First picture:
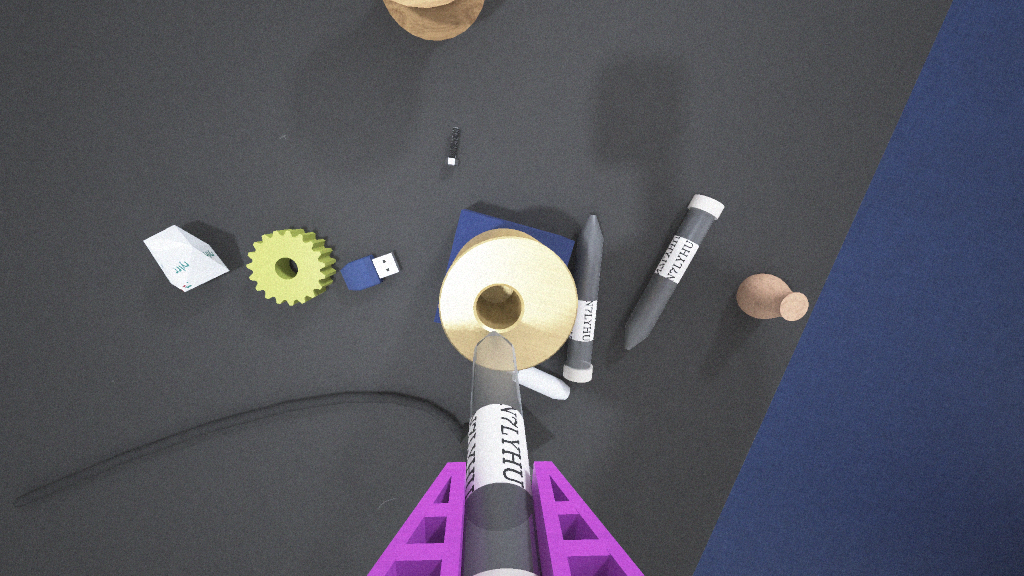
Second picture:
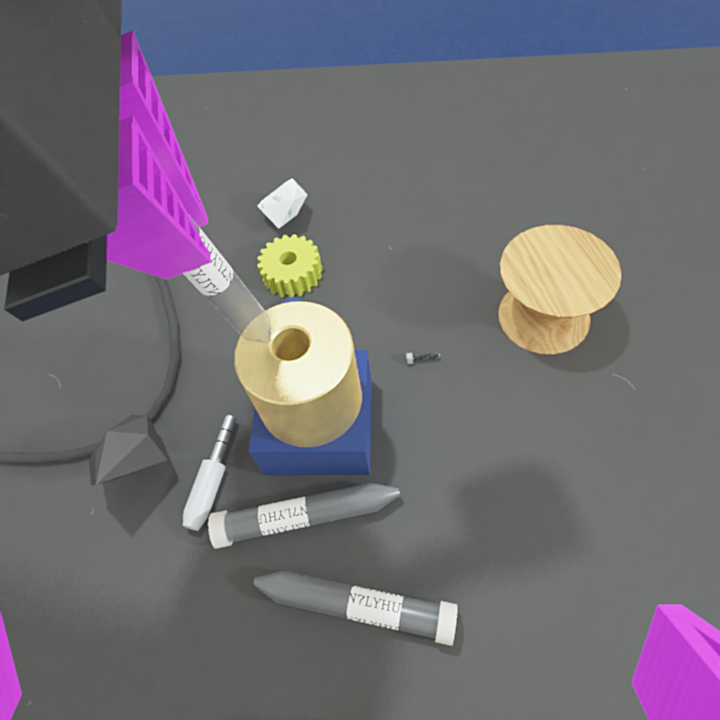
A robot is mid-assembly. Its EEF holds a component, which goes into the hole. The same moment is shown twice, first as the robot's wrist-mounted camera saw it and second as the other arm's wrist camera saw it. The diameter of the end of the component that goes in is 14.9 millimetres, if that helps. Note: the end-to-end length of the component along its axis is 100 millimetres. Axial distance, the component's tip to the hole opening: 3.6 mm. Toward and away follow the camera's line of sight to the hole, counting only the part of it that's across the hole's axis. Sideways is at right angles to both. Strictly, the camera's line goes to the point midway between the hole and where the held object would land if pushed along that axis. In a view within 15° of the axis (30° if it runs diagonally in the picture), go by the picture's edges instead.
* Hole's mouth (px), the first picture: (499, 308)
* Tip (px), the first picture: (493, 335)
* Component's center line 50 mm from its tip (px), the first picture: (496, 427)
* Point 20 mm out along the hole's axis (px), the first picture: (500, 323)
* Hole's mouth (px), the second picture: (290, 342)
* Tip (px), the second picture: (267, 340)
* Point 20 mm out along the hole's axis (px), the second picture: (281, 318)
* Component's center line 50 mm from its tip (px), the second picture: (214, 278)
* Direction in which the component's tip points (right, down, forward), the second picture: [0.27, 0.45, 0.85]
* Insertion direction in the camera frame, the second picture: [0.08, 0.51, 0.86]
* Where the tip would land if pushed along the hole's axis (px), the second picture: (269, 344)
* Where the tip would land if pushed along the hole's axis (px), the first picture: (493, 332)

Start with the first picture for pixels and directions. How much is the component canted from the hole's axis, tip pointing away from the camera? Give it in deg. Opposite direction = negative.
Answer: -11

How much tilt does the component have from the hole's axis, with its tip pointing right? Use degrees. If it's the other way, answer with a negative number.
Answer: 1

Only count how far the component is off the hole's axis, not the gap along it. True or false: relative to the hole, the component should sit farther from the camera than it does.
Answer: False

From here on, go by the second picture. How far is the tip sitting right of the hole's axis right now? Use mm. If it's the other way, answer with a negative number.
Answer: -9.3

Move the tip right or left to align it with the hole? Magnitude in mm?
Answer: Right, 9.3 mm
